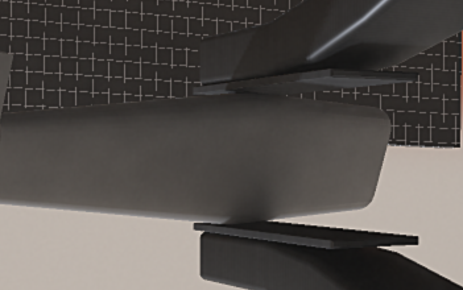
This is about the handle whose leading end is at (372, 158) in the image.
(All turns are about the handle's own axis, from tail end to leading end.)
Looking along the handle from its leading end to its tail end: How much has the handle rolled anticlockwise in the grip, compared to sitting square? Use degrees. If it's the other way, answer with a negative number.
+15
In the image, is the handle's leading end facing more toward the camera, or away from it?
Away
